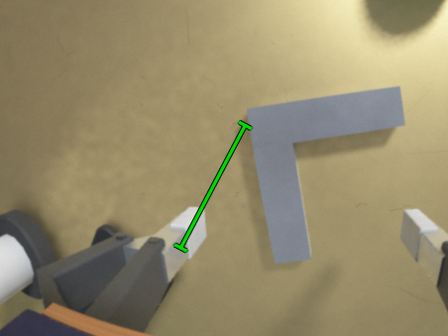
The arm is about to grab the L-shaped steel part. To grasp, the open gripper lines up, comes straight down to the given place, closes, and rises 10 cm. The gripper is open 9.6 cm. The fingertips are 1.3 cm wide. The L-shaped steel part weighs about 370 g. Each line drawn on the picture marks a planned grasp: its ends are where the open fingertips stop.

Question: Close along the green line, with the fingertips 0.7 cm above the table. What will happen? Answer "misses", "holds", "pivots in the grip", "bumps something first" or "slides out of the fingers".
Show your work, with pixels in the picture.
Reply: Open fingertips: (180, 247) and (245, 125)
Way in: a finger hits the L-shaped steel part at (260, 120).
Answer: bumps something first
